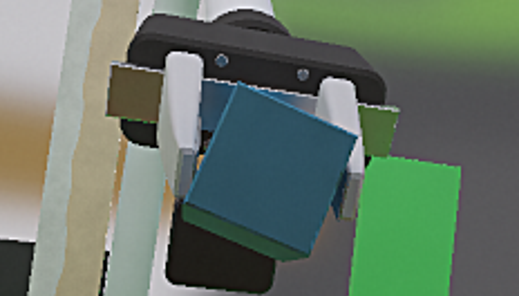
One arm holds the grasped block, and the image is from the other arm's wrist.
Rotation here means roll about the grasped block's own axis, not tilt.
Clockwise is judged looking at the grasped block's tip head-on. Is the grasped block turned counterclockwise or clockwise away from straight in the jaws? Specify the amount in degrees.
16 degrees clockwise
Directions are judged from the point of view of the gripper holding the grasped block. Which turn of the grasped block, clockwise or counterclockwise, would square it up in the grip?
Clockwise
